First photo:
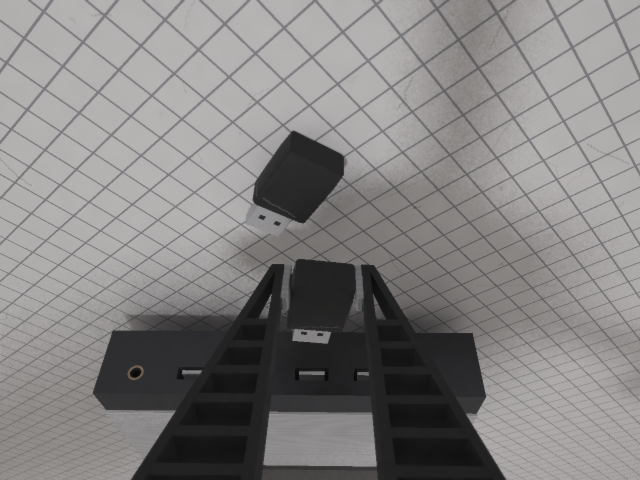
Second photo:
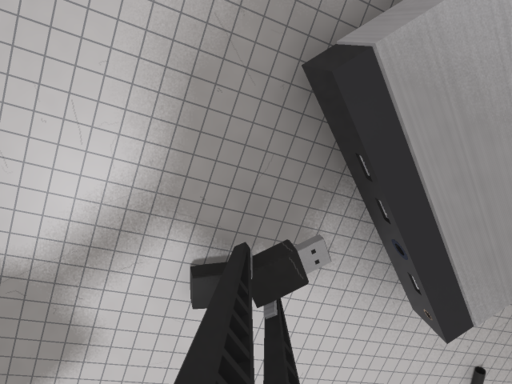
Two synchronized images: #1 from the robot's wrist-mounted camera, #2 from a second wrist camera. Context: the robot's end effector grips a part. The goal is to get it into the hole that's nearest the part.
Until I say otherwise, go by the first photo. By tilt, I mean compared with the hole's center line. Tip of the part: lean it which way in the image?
Right
